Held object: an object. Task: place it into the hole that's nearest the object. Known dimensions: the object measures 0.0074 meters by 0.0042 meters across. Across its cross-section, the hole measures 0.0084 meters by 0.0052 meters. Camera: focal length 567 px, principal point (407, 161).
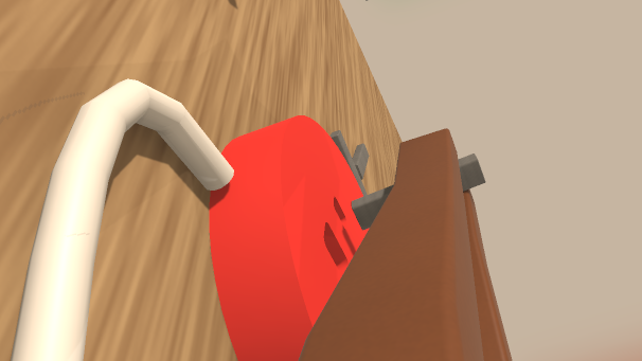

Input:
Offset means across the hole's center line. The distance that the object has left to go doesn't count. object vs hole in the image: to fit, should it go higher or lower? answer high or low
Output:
high
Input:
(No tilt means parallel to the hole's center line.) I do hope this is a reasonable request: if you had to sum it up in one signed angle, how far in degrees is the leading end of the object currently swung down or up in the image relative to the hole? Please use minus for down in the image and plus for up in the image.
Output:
-3°
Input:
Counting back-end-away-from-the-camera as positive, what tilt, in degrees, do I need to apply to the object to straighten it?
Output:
-4 degrees
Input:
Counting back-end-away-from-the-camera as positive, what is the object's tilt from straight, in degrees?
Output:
4 degrees
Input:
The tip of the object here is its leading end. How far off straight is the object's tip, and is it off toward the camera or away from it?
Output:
4°, toward the camera
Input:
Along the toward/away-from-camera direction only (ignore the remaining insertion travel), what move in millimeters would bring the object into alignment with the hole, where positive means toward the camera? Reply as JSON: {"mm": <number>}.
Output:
{"mm": -2.9}
